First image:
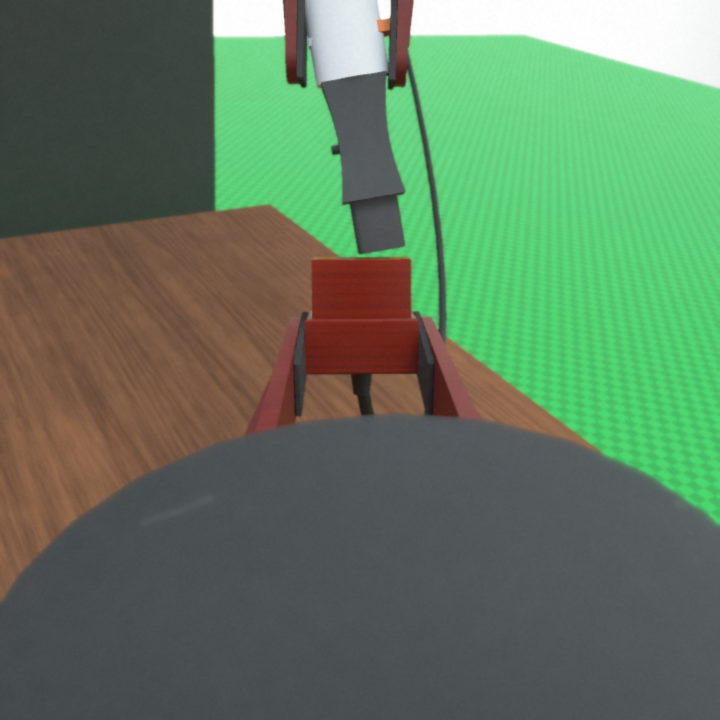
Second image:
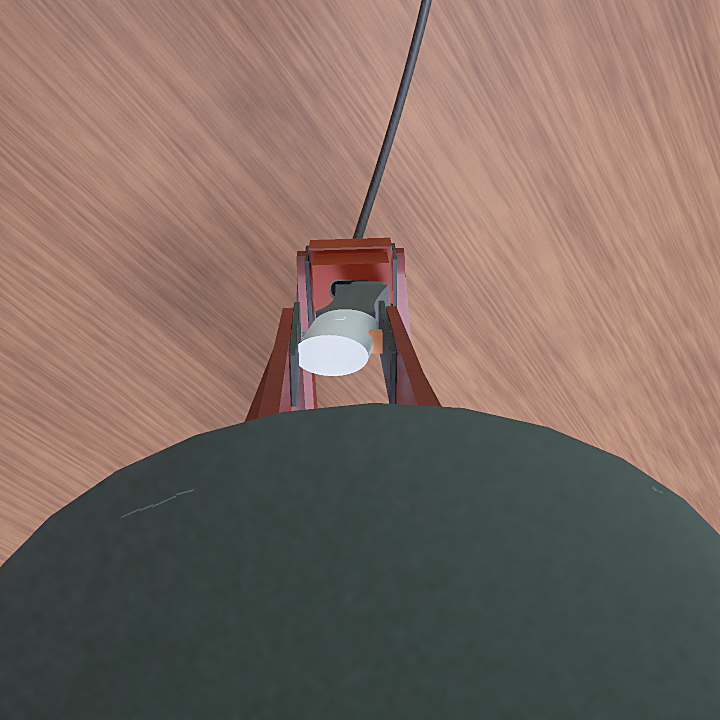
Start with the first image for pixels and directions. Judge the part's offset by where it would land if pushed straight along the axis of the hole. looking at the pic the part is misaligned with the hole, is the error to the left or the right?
to the right
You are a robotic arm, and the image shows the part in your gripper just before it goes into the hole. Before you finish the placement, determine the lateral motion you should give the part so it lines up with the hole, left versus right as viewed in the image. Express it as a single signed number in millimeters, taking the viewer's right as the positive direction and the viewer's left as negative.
-5 mm
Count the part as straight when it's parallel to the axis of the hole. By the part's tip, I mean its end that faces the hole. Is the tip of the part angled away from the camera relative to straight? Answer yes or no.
no
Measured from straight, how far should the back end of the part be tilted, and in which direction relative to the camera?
2°, toward the camera
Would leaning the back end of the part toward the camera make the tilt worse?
No
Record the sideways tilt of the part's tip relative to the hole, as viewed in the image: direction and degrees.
Right, 10°
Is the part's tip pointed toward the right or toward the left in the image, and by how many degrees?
Toward the right, 10°
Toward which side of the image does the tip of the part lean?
Right
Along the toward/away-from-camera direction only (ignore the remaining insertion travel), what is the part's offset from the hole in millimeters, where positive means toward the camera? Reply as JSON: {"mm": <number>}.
{"mm": -1}
